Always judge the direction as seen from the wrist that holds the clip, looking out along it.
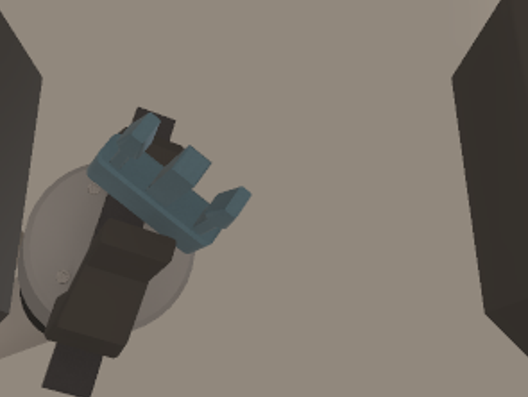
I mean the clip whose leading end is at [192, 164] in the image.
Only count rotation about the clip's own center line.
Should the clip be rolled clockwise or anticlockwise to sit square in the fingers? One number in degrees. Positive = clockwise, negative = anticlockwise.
20
